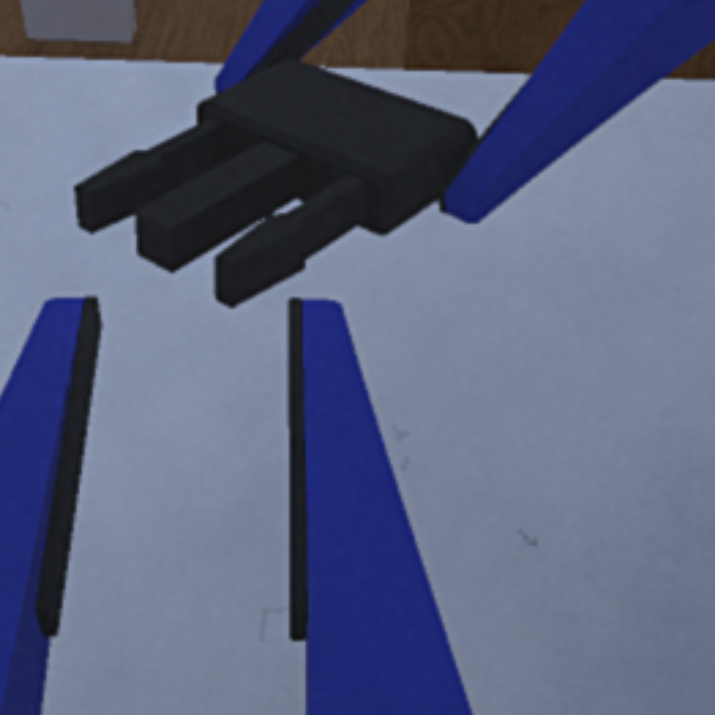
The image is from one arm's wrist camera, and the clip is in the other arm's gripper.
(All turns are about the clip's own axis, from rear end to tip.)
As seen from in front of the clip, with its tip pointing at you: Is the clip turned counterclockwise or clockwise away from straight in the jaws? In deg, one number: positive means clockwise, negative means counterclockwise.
-4
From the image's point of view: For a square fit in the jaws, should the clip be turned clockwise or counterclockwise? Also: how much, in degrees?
4° clockwise
